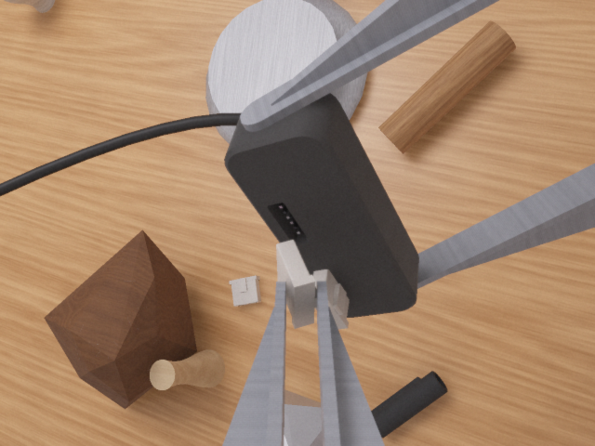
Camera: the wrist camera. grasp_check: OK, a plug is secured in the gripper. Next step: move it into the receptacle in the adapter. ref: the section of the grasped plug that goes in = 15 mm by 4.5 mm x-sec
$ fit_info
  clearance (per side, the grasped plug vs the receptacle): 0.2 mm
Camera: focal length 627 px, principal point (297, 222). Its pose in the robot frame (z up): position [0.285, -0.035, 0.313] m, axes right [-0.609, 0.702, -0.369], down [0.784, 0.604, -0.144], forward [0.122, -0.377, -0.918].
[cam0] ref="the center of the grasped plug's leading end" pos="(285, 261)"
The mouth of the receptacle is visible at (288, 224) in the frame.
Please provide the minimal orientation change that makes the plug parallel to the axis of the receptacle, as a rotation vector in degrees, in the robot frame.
[17, 5, -23]
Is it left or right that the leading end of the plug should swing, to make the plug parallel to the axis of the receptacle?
Right
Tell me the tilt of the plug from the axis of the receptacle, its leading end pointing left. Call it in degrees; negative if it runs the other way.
28
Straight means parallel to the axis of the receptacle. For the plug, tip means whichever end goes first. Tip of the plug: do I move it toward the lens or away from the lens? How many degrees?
Toward the lens, 7°
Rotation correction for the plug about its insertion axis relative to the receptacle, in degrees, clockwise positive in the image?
-27
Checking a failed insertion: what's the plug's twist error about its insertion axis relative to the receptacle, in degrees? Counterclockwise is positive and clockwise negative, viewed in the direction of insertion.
-27°
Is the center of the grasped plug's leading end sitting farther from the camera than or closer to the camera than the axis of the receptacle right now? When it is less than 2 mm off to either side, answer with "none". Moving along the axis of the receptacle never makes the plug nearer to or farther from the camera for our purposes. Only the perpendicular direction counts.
Farther
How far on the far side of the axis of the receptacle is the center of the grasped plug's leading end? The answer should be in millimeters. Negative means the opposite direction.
2.4
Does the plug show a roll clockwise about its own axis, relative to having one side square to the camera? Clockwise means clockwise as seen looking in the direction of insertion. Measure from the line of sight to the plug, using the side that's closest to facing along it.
Yes
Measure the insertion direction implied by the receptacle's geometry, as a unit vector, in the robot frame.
[-0.60, -0.57, -0.56]
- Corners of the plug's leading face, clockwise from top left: (275, 243), (293, 238), (294, 277), (277, 282)
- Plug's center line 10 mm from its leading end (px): (298, 292)
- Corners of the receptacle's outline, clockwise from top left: (266, 206), (283, 202), (310, 242), (293, 245)
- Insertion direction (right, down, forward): [0.17, -0.73, 0.66]
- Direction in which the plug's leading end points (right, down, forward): [-0.32, -0.69, 0.65]
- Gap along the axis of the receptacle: 9.7 mm
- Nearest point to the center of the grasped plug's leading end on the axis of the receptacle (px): (281, 253)
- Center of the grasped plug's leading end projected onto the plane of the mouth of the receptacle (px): (292, 231)
